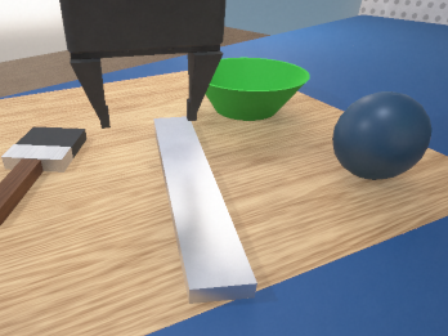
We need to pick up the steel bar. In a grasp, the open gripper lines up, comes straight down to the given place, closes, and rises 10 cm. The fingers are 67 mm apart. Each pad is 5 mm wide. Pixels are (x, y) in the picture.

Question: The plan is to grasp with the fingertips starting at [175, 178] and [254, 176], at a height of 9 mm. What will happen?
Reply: A finger hits the steel bar on the way in.
